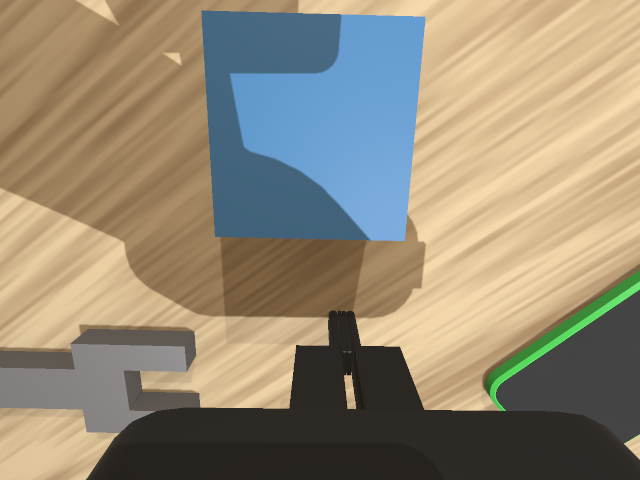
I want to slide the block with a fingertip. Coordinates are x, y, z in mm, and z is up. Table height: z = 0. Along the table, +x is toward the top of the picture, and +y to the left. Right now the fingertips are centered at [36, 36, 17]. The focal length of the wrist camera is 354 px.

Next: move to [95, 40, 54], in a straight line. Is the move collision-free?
No.
